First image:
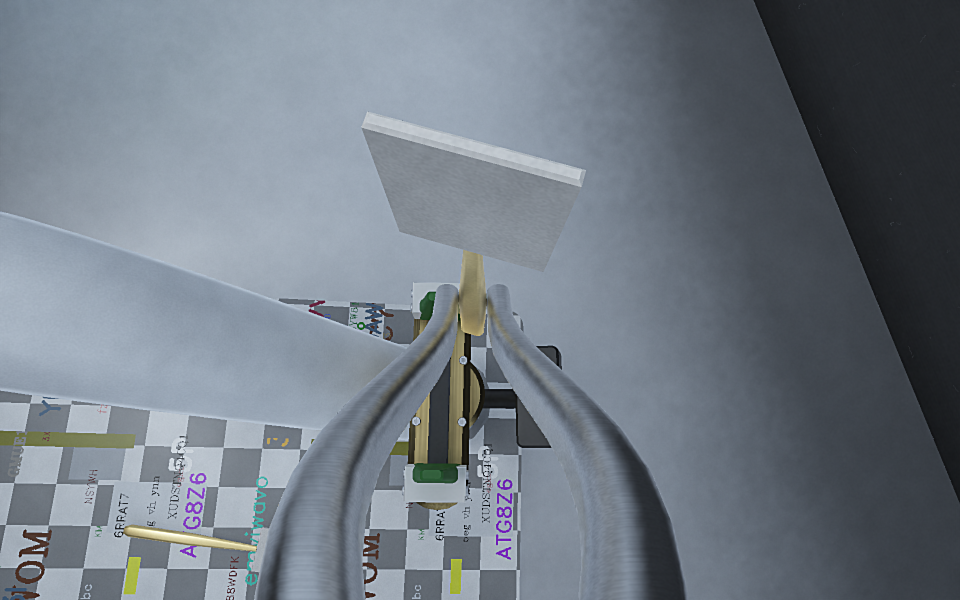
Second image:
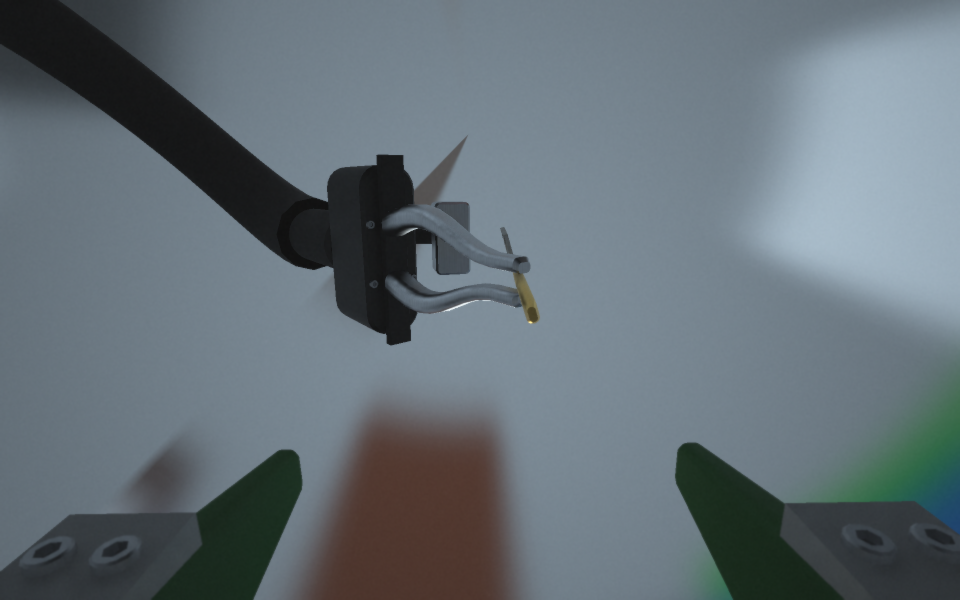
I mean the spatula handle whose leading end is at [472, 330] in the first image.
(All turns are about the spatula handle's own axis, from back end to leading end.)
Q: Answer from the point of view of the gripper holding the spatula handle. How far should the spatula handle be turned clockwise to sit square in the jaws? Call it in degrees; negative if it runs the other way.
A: -16.2
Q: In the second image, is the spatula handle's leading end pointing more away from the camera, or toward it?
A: toward
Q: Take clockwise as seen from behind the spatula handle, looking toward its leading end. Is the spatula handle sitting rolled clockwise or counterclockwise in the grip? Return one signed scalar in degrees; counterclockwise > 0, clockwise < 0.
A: -16.2
